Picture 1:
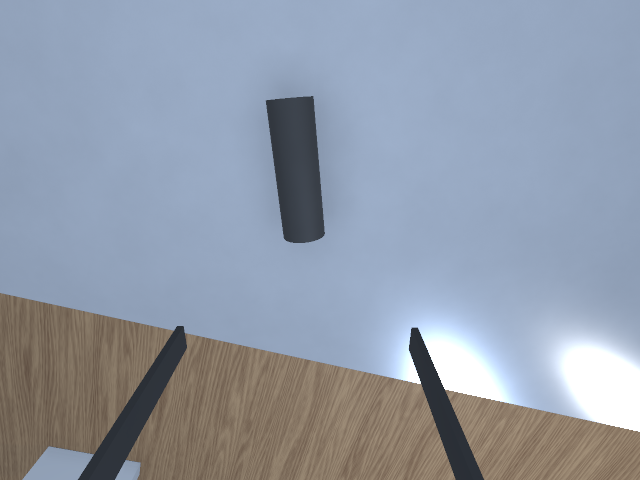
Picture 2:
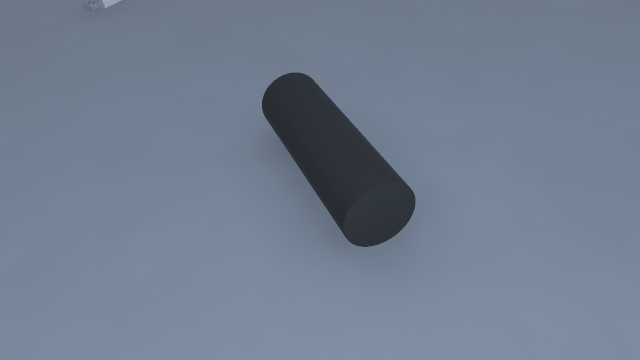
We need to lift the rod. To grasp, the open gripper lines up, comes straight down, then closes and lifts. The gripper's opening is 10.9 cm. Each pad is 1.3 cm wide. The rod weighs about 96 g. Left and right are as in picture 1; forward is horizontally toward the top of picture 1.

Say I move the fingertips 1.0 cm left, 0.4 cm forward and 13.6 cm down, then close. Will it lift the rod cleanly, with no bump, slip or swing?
Yes.
